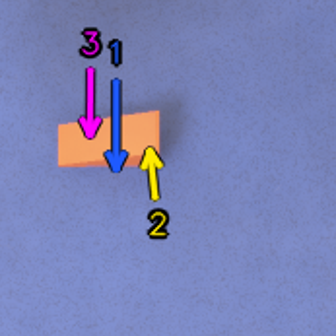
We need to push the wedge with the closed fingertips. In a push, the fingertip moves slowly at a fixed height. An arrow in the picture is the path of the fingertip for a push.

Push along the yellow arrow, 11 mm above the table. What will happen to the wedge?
It slides, and turns counterclockwise by about 25° (seen from above).
